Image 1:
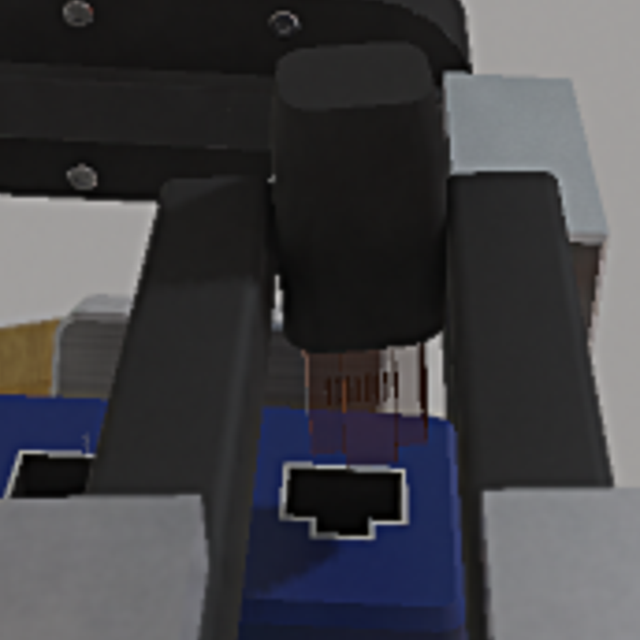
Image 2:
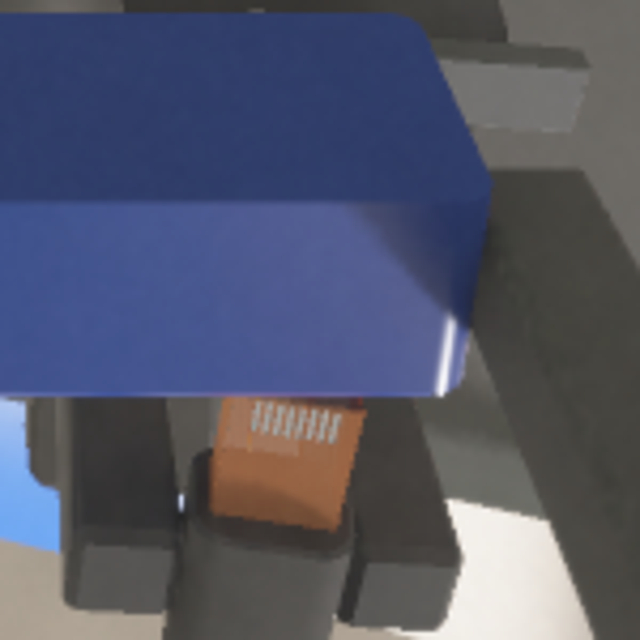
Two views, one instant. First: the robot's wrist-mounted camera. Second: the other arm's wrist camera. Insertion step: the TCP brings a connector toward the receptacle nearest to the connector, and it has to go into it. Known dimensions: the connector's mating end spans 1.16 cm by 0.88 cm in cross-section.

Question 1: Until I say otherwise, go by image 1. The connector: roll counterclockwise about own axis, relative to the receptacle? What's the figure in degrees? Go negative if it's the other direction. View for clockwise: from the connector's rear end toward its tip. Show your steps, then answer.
Across its tip, its midline runs from (309, 433) to (423, 422)
Matched to the receptacle, that would run from (309, 428) to (423, 427)
So it's rolled about 7° counterclockwise
Answer: 7
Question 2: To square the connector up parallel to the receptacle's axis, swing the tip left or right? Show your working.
Tip at (366, 427)
30 mm back along its center line: (358, 181)
If it were straight, that would be at (383, 175)
The difference has a component of 25.3 px left
At about 10.79 px/mm, that's 25.3 / 10.79 = 2.3 mm
Its rear end leans asin(2.3 / 30) = 4° that way, so its tip points right
Answer: left
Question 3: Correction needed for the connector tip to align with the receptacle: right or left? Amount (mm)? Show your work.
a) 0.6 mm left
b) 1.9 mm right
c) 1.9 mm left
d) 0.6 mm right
Tip at (366, 427), receptacle at (344, 493)
Gap along the axis ≈ 8.9 mm
Pushed straight in, it lands at (362, 494)
Its miss has a component of 17.9 px right
Scale that way ≈ 9.62 px/mm
Offset = 17.9 / 9.62 = 1.9 mm
Answer: c
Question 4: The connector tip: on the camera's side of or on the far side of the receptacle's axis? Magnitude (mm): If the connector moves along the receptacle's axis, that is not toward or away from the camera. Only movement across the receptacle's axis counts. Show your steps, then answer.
Tip at (366, 427), receptacle at (344, 493)
Gap along the axis ≈ 8.9 mm
Pushed straight in, it lands at (362, 494)
Its miss has a component of 0.8 px away from the camera
Scale that way ≈ 7.06 px/mm
Offset = 0.8 / 7.06 = 0.1 mm
Answer: far side, 0.1 mm
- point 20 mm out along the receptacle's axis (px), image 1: (353, 338)
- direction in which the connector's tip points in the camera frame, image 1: [0.02, 0.89, 0.45]
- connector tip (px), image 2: (298, 377)
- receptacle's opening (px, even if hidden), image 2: (284, 299)
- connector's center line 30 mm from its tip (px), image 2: (248, 606)
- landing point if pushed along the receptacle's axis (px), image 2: (306, 299)
